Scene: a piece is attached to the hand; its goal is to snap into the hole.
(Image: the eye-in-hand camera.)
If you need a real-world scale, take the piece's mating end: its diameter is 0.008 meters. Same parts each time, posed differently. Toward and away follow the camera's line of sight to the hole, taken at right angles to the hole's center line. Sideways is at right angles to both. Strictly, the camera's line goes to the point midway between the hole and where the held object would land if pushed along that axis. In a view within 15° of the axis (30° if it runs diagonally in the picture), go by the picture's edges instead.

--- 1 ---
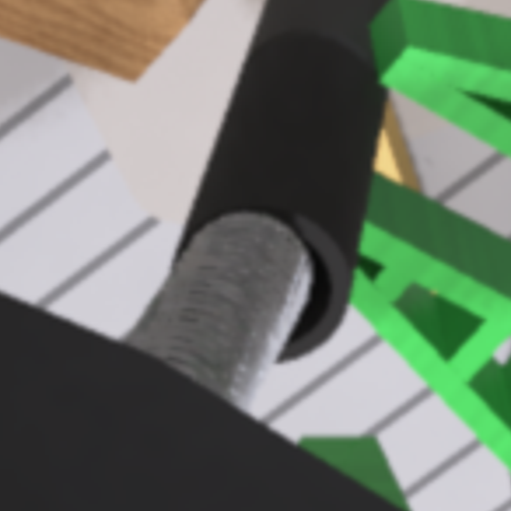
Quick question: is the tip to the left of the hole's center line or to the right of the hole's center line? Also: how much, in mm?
1 mm left
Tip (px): [249, 269]
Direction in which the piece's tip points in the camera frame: [-0.03, -0.28, 0.96]
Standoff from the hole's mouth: 1 mm

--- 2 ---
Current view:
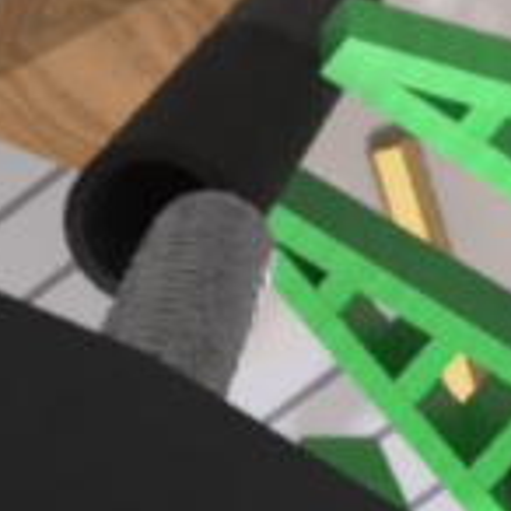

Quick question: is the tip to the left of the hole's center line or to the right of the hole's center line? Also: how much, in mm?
4 mm right
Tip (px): [214, 247]
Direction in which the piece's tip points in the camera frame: [-0.08, -0.33, 0.94]
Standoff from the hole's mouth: 1 mm

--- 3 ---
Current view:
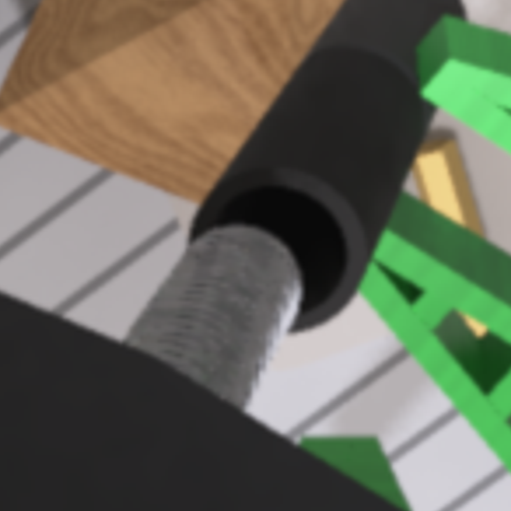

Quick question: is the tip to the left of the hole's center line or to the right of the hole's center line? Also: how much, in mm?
1 mm left
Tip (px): [240, 282]
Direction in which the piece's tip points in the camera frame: [-0.04, -0.26, 0.97]
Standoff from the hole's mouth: 2 mm

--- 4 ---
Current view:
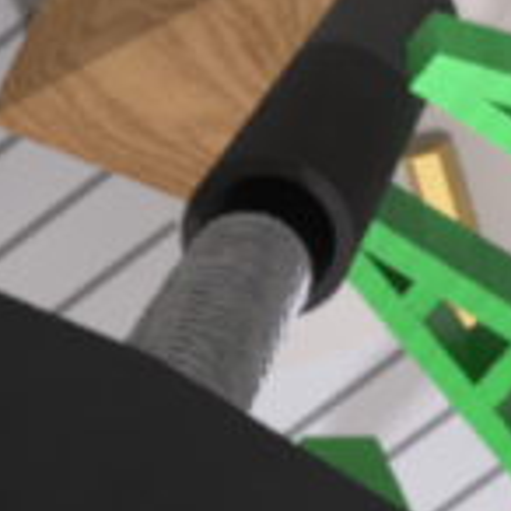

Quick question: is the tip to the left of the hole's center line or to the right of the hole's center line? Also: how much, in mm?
0 mm
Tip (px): [249, 269]
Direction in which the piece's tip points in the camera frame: [-0.03, -0.28, 0.96]
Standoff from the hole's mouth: 6 mm

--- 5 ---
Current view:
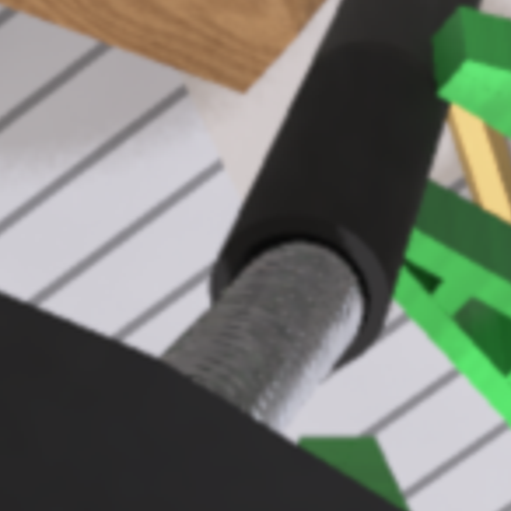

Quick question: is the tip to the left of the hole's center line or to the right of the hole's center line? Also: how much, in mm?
0 mm
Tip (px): [302, 301]
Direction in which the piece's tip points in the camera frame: [0.05, -0.22, 0.97]
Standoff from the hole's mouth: 1 mm

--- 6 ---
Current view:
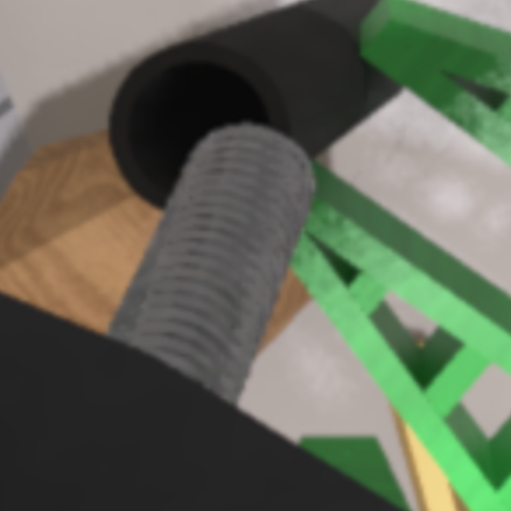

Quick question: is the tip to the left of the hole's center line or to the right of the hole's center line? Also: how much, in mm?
4 mm right
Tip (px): [253, 177]
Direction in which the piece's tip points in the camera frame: [-0.01, -0.46, 0.89]
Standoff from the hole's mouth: 3 mm

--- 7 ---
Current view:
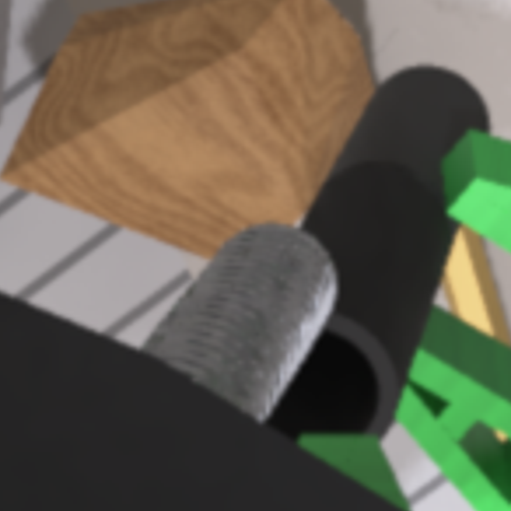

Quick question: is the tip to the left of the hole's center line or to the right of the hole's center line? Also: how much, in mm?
5 mm left
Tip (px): [276, 279]
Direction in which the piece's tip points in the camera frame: [0.01, -0.26, 0.96]
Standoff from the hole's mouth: 0 mm

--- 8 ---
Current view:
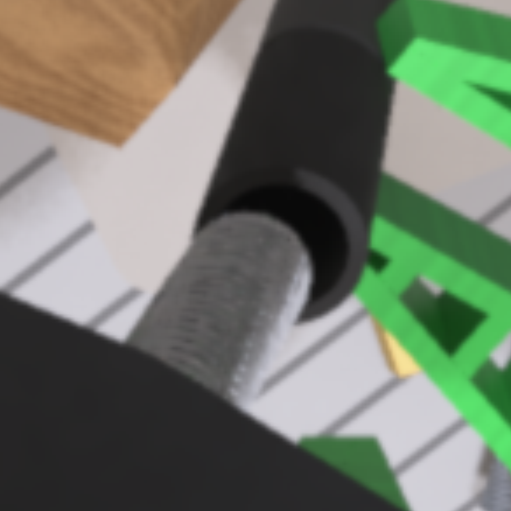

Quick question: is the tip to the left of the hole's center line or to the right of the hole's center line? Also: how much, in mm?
1 mm left
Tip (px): [249, 269]
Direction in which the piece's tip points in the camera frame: [-0.03, -0.28, 0.96]
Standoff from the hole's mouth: 6 mm
